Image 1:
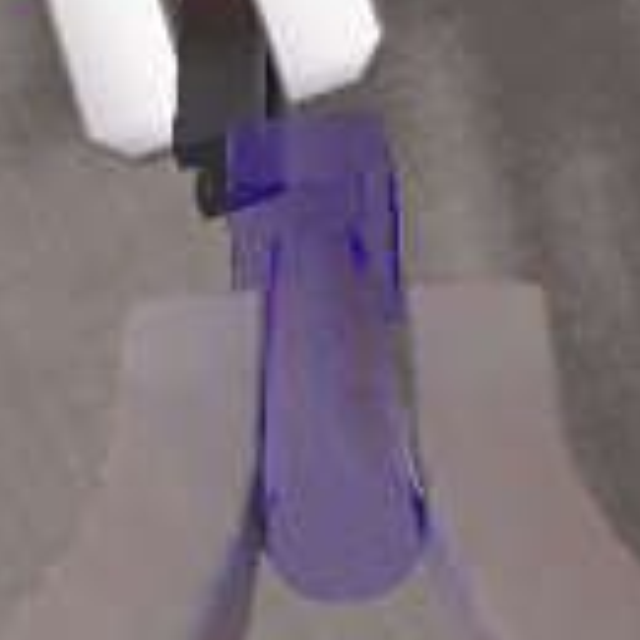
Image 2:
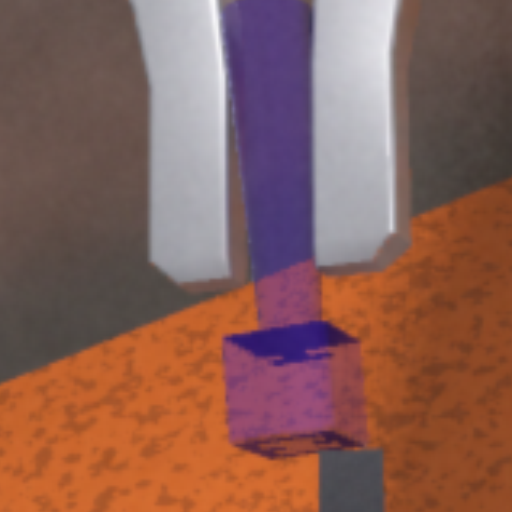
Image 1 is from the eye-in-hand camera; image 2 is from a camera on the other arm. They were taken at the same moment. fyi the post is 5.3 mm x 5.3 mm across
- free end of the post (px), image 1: (229, 171)
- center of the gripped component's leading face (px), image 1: (308, 186)
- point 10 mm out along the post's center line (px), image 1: (227, 254)
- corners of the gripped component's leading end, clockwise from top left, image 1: (223, 119), (385, 108), (391, 252), (234, 263)
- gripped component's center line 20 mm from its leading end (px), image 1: (325, 345)
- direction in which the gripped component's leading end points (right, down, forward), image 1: [-0.08, -0.40, 0.91]
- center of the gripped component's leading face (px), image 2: (300, 445)
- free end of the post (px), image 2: (351, 457)
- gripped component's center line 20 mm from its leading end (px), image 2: (282, 217)
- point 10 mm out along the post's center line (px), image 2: (347, 341)
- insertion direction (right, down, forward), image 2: [0.04, 0.98, -0.21]
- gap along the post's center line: 1.6 mm
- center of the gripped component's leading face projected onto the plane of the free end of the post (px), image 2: (300, 463)
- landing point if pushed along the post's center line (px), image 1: (308, 174)

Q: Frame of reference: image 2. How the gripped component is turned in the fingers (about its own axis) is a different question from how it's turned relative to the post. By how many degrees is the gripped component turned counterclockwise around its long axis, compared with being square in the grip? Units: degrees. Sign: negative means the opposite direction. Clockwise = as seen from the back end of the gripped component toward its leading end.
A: 0

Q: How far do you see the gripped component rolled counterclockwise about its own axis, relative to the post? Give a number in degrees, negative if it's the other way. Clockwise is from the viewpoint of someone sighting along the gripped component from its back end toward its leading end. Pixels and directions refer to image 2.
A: -18

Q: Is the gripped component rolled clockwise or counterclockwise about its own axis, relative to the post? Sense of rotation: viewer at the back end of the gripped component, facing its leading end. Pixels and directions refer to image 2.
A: clockwise

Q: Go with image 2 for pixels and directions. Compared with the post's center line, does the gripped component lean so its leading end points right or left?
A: right

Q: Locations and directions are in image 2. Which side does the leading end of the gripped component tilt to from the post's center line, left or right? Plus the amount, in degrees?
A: 3° right

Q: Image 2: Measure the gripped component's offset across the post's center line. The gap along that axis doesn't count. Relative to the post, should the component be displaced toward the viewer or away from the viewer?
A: Toward the viewer

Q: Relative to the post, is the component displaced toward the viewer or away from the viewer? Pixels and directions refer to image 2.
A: Away from the viewer

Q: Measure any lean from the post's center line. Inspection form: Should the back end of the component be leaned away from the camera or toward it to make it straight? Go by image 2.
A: The back end should be leaned 2° away from the camera.

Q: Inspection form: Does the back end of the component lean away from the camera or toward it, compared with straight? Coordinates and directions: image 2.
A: The back end leans 2° toward the camera.

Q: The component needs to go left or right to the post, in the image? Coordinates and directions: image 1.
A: Left

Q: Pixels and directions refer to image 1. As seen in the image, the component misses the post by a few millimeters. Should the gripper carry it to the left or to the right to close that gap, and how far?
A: To the left, 4.7 mm
